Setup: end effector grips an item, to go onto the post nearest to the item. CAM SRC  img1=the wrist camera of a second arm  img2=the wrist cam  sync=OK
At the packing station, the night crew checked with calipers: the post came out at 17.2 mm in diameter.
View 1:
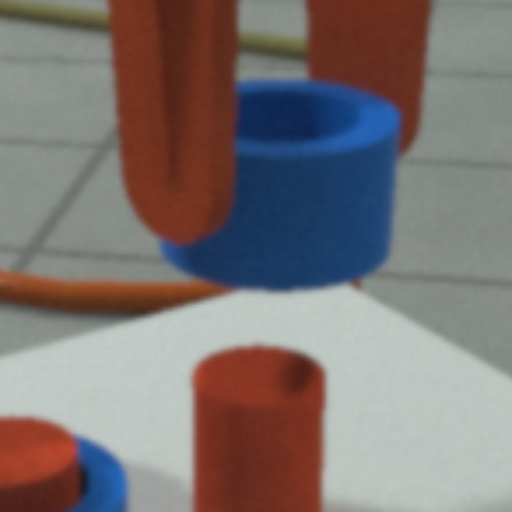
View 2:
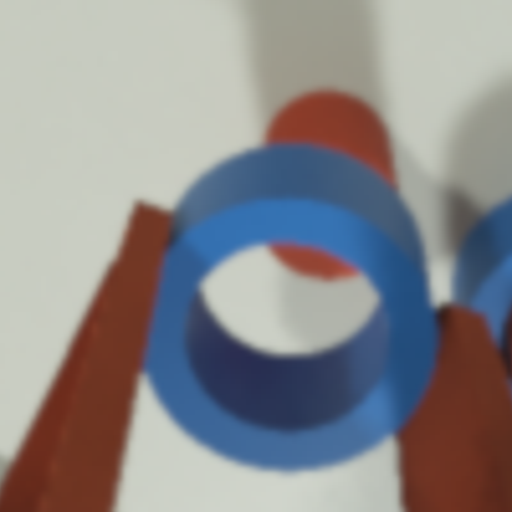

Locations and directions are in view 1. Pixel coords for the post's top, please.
(258, 374)
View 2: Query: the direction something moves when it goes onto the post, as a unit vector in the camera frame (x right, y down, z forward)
[0.03, -0.30, 0.95]
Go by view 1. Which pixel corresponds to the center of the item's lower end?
(273, 246)
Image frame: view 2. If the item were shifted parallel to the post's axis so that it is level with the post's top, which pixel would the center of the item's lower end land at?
(293, 214)
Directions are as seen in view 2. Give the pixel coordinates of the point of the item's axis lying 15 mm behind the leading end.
(287, 329)
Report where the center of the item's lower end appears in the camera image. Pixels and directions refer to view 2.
(291, 270)
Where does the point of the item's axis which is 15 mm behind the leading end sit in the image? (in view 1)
(278, 133)
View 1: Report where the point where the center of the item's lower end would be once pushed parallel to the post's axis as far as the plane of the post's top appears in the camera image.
(272, 361)
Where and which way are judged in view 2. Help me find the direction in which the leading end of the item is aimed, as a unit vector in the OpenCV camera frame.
[0.05, -0.28, 0.96]
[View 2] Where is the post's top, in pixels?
(329, 213)
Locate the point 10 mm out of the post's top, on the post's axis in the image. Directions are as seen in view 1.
(259, 304)
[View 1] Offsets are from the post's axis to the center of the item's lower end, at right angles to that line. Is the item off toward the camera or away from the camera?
away from the camera
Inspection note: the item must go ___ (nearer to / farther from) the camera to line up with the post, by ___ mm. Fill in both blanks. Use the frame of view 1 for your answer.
Nearer to, 3.8 mm
